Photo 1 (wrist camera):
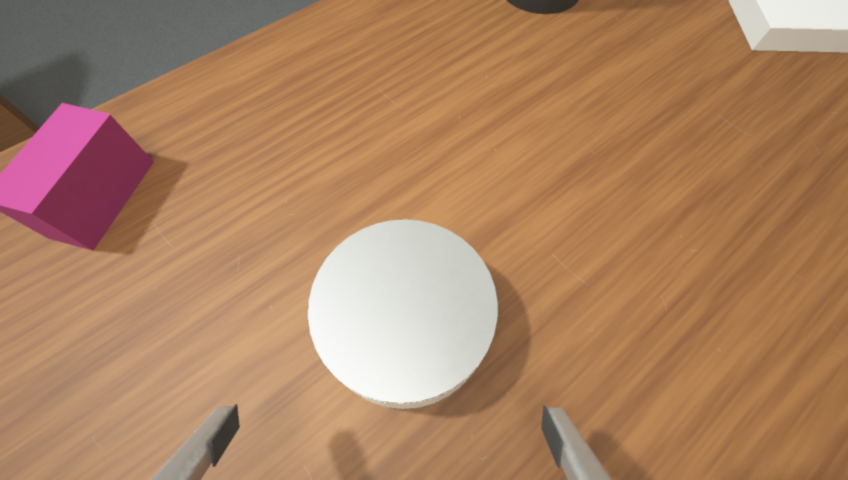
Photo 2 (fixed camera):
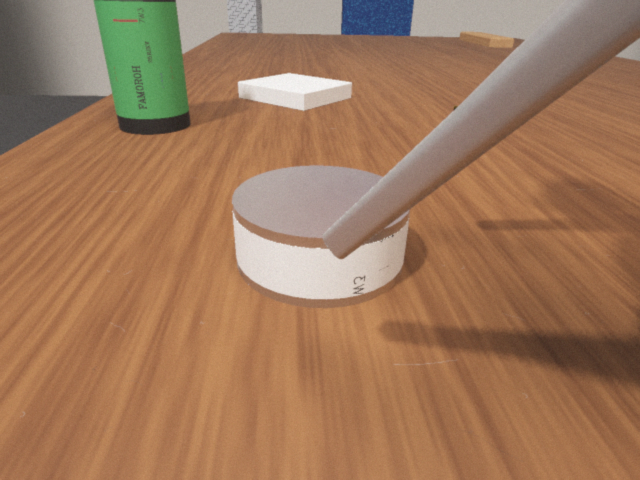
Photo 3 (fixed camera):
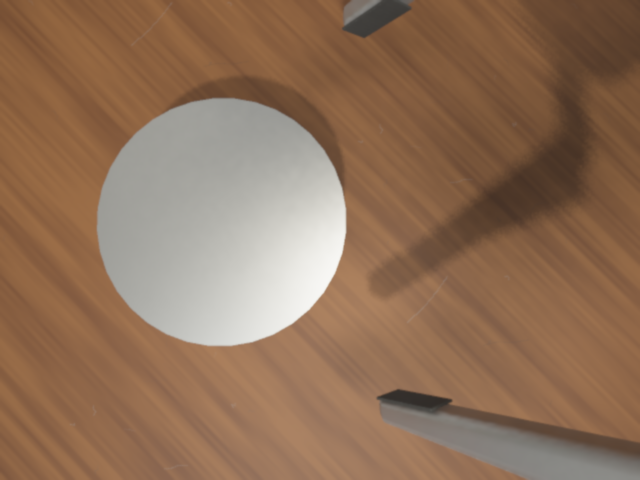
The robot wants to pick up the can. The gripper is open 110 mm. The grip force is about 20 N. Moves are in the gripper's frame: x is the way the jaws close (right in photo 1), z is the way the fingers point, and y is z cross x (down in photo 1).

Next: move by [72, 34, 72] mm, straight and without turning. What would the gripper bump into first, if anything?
The can

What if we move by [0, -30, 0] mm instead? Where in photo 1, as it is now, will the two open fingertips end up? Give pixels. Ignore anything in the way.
[230, 340] and [548, 341]

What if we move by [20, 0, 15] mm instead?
[306, 390] and [582, 392]
